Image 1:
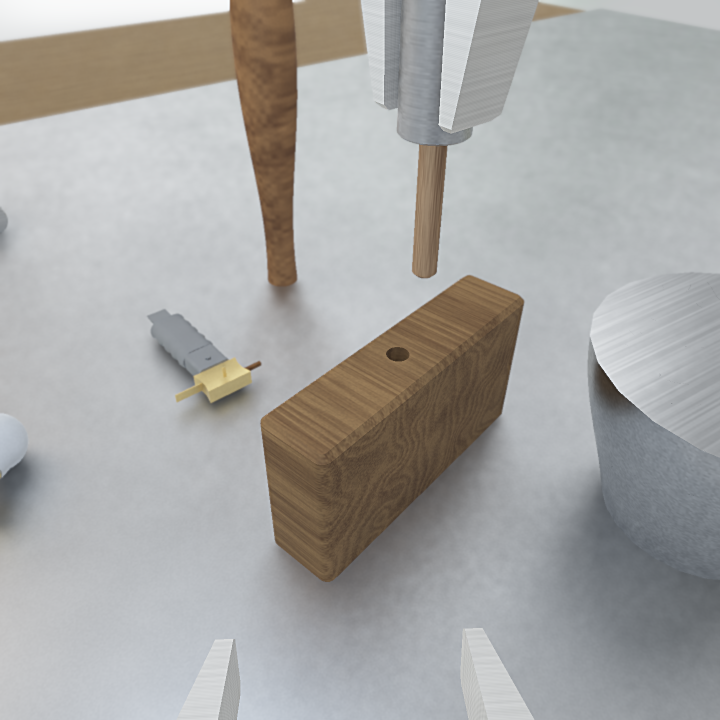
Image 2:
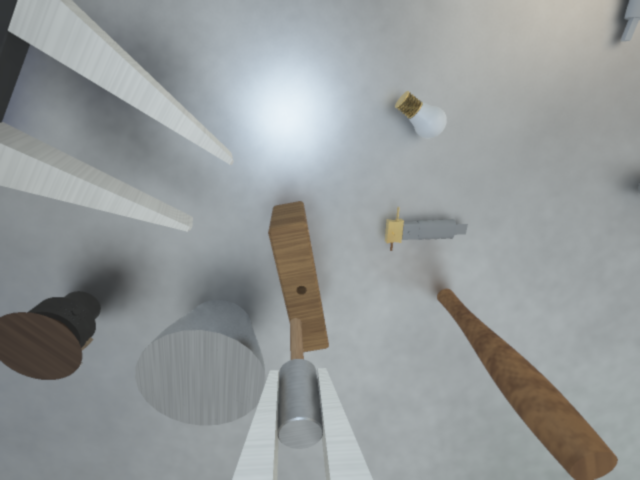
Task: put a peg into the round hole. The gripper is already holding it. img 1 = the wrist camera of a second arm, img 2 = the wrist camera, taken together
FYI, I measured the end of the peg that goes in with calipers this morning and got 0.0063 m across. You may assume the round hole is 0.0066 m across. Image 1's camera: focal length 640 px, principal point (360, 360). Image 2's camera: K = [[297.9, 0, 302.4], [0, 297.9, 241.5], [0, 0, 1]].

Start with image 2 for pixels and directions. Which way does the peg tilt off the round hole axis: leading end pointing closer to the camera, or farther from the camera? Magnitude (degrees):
0°
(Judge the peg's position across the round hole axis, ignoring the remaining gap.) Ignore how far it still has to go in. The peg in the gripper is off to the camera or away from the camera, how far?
Away from the camera, 3.3 mm.
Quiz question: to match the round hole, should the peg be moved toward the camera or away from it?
Toward it
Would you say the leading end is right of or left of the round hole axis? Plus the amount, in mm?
4.4 mm left
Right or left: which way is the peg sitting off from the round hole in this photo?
left
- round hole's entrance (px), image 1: (397, 354)
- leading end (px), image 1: (424, 274)
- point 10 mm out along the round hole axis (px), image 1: (399, 325)
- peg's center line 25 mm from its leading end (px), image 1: (430, 179)
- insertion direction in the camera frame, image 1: [-0.01, 0.78, 0.63]
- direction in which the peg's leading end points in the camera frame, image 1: [0.00, 0.79, 0.62]
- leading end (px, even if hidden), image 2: (295, 321)
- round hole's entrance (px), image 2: (301, 290)
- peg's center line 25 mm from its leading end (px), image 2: (296, 354)
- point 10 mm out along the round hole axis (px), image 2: (302, 299)
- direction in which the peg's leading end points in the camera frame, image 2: [-0.05, -0.39, 0.92]
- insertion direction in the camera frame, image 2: [-0.04, -0.39, 0.92]
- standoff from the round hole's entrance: 26.8 mm
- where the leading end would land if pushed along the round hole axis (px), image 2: (294, 295)
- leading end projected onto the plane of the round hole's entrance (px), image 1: (417, 356)
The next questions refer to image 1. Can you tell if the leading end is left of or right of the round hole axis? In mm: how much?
5.5 mm right
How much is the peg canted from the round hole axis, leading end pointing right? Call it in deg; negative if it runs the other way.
0
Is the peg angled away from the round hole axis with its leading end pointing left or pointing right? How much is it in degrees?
0°
